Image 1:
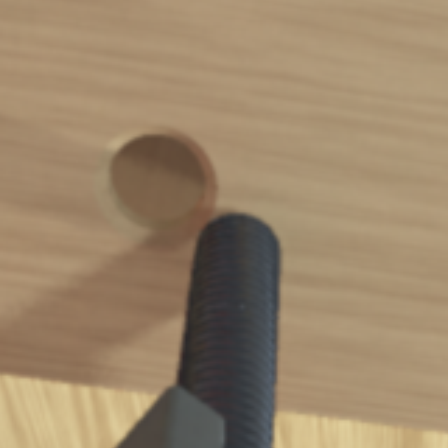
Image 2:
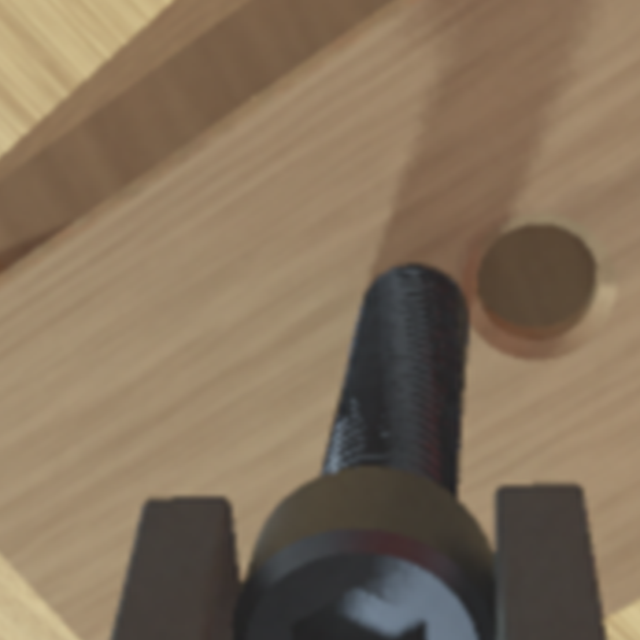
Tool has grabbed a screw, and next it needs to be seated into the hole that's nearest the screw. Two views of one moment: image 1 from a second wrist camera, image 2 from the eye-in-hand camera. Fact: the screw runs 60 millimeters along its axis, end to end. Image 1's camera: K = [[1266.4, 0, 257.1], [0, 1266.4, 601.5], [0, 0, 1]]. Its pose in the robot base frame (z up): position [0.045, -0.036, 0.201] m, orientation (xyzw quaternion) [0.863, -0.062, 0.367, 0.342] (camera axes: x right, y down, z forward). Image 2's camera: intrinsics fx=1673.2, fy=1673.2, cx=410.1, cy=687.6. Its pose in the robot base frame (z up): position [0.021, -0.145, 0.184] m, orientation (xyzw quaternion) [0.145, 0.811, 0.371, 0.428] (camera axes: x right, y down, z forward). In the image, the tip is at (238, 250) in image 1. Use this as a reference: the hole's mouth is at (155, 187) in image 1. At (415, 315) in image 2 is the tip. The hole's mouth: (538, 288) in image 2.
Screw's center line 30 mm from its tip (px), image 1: (223, 408)
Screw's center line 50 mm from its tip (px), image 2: (374, 576)
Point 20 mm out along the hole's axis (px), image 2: (549, 386)
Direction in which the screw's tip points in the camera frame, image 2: [0.05, -0.52, 0.85]
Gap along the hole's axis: 2.6 mm
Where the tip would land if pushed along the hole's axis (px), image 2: (415, 304)
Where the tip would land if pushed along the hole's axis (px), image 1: (238, 240)

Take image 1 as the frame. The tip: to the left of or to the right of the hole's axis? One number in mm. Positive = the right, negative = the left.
9.9

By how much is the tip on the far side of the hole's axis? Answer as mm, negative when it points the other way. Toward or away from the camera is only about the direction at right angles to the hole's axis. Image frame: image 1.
4.8

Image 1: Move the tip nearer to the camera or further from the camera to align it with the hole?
Nearer

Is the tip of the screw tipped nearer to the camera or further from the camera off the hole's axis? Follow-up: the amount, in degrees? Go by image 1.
Nearer, 4.8°
